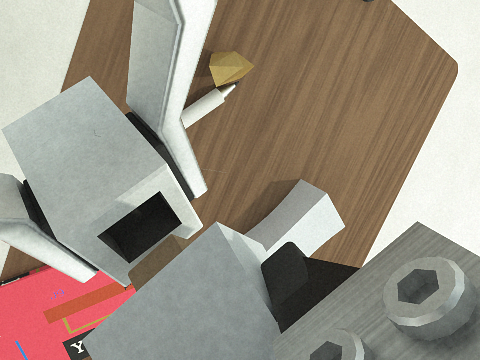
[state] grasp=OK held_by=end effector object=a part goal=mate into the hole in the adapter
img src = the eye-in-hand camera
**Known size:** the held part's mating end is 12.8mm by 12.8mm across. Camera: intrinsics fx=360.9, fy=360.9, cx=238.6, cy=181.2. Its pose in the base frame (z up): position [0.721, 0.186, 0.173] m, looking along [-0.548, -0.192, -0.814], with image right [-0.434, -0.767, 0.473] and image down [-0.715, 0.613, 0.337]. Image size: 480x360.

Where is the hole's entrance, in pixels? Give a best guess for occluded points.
(143, 229)
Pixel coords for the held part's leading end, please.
(166, 256)
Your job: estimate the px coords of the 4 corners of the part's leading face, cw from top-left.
(128, 272), (171, 234), (199, 243), (161, 276)
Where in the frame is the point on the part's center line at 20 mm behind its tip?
(213, 337)
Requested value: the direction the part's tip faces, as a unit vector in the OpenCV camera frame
[-0.55, -0.68, 0.48]
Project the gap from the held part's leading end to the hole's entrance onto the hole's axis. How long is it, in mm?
4.3 mm
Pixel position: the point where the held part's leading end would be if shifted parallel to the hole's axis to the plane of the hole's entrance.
(156, 243)
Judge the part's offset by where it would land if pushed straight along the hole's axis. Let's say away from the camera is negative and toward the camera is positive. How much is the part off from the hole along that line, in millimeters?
-7.3 mm
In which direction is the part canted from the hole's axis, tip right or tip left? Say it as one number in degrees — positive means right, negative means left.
4.5
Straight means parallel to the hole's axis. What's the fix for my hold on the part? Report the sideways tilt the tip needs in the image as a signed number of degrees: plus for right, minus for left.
-4.5°
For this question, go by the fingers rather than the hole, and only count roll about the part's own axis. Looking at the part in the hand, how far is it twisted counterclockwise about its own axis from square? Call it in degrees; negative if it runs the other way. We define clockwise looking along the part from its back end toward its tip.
0.0
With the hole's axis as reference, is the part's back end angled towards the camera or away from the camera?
Away
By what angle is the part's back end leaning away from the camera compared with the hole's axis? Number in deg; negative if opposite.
4.5
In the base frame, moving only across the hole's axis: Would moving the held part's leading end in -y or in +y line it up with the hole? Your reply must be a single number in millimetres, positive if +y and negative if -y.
-0.3
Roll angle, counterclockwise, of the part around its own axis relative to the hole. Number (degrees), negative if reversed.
17.5
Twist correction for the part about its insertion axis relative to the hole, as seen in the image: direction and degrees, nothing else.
clockwise 17.5°
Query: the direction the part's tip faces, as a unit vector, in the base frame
[0.46, -0.09, -0.88]
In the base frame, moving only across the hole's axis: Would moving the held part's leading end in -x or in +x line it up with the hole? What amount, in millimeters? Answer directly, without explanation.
+x, 6.7 mm
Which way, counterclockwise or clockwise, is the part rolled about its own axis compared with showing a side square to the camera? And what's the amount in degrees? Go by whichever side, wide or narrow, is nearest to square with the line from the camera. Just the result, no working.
Counterclockwise, 23.3°
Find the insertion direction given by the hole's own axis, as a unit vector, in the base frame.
[0.40, 0.00, -0.92]
